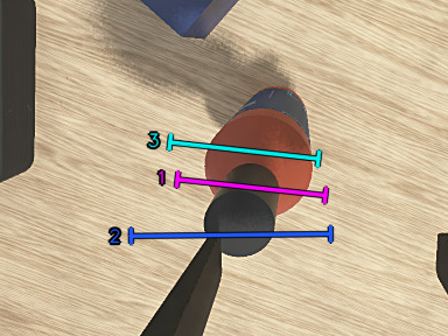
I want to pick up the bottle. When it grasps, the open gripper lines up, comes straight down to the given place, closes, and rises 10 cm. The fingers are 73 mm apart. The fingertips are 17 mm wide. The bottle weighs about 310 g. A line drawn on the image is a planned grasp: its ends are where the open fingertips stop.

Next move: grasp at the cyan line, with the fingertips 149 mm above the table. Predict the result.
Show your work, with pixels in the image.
Open fingertips: [170, 142] and [318, 158]
Way in: clear.
The fingers overlap it by 31 mm from their tips.
They only catch its edge, so the first finger pushes it aside.
Answer: A finger catches its edge, and pushes it aside.
